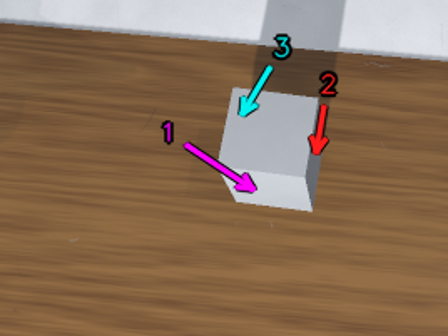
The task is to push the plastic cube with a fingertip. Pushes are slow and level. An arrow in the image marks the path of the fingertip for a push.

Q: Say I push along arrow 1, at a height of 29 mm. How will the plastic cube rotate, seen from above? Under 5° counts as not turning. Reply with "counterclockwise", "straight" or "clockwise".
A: counterclockwise
